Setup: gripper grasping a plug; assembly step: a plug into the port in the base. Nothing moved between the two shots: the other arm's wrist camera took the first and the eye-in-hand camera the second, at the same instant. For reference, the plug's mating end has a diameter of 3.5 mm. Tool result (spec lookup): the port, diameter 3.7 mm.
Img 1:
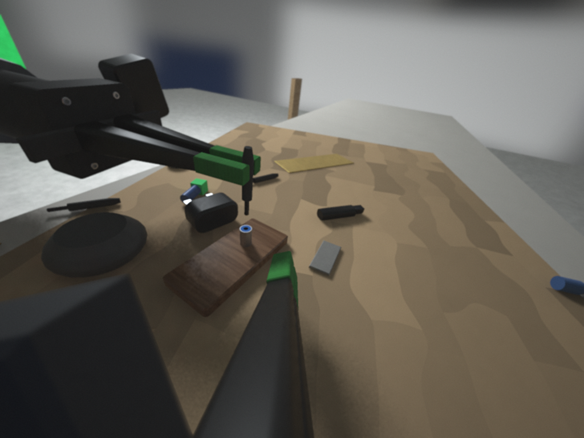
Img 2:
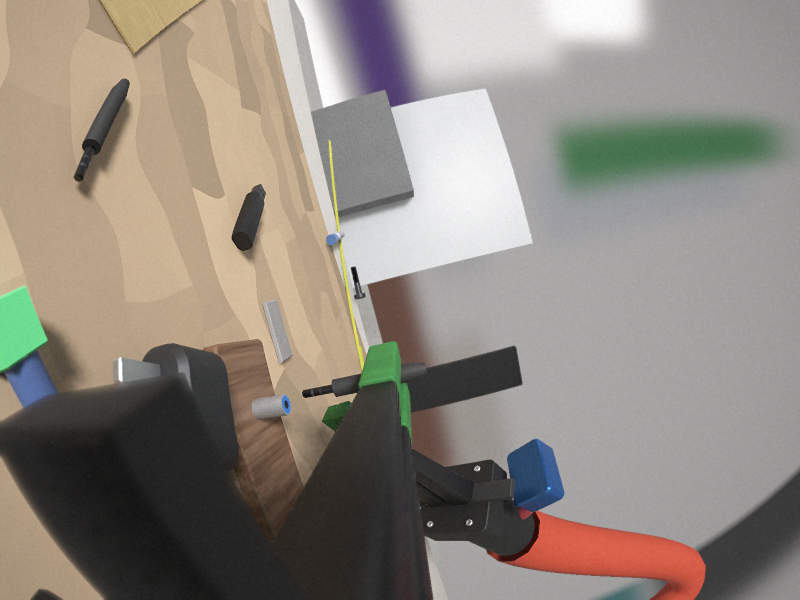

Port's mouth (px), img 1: (245, 228)
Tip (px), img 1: (246, 214)
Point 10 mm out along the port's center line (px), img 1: (245, 217)
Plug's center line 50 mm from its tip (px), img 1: (248, 149)
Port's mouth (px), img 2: (286, 404)
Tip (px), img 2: (303, 394)
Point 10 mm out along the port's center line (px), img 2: (307, 401)
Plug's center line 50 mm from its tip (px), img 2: (422, 369)
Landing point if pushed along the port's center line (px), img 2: (282, 398)
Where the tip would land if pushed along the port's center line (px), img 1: (246, 225)
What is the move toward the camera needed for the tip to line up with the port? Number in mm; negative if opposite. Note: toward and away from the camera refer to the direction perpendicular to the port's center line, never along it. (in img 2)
-2.8
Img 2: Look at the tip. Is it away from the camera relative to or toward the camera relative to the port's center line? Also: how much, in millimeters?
Toward, 2.8 mm
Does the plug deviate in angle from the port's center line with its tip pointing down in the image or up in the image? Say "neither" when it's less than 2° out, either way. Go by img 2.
neither
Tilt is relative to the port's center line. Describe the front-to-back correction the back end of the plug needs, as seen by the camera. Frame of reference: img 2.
Leaning toward the camera
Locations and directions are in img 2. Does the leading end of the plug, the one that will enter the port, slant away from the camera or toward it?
toward
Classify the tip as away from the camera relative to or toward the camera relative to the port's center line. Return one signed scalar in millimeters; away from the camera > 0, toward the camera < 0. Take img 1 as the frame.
4.1
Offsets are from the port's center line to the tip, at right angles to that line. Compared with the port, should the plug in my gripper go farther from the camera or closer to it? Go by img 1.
It should go closer to the camera.
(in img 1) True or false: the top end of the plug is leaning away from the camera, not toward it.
False
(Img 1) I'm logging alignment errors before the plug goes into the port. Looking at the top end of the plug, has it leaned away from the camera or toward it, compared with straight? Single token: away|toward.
toward
